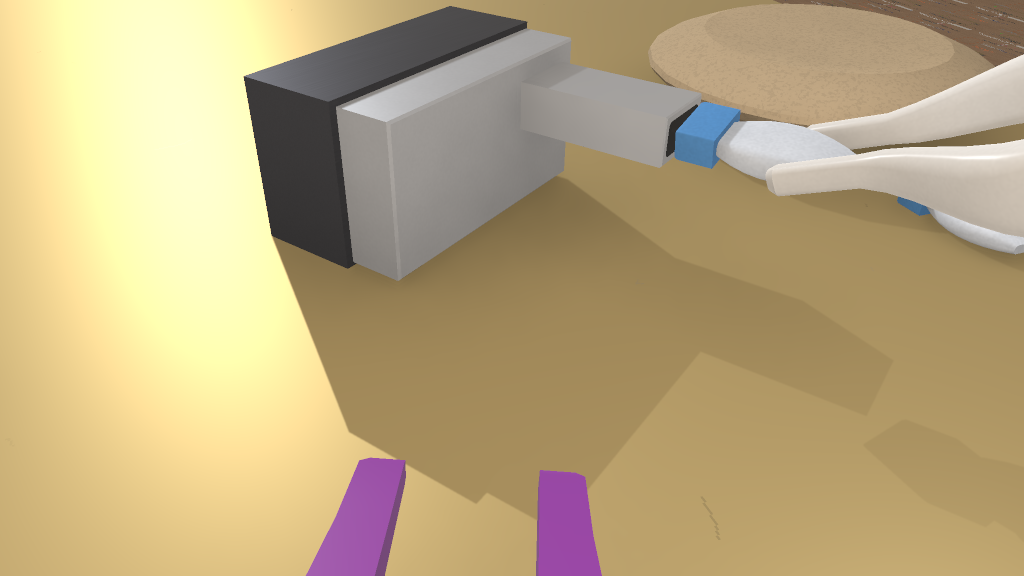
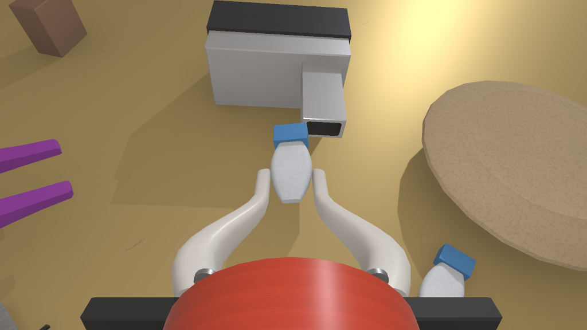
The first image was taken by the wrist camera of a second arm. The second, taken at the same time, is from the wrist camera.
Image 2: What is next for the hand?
Turn the gripped fitting 10.8° clockwise, as seen from its back end. Move the gripped fitting 0.015 m right and 0.009 m away from the camera. Then guide it straight in.

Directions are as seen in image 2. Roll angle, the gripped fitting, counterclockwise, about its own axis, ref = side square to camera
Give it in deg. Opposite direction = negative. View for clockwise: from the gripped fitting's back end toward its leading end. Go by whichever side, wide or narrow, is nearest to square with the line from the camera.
7.5

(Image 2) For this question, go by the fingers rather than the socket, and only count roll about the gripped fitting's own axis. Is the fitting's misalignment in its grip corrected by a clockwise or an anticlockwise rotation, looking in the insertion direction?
Clockwise

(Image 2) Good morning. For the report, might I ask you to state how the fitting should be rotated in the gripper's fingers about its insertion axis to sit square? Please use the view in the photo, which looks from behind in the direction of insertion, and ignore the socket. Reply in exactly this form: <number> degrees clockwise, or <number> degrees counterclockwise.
7.5 degrees clockwise
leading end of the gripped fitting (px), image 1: [688, 129]
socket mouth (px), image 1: [682, 130]
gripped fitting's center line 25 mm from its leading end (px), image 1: [797, 156]
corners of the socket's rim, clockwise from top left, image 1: [669, 123], [698, 102], [693, 137], [665, 158]
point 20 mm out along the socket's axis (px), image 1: [759, 149]
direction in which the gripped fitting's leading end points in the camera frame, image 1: [-0.82, -0.33, 0.47]
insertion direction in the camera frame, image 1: [-0.82, -0.33, 0.47]
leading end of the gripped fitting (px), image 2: [291, 129]
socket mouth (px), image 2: [323, 128]
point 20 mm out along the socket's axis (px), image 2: [325, 162]
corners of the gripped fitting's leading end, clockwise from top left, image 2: [274, 125], [305, 122], [307, 132], [277, 135]
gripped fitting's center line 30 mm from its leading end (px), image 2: [291, 185]
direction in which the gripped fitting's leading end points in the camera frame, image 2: [0.00, -0.80, 0.59]
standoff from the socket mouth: 0.008 m
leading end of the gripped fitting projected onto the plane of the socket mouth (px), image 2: [291, 116]
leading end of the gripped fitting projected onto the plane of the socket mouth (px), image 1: [657, 122]

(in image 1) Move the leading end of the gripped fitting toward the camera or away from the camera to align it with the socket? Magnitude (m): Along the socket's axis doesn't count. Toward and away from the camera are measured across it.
away, 0.017 m

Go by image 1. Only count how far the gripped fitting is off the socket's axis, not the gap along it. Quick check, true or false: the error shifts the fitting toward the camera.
True
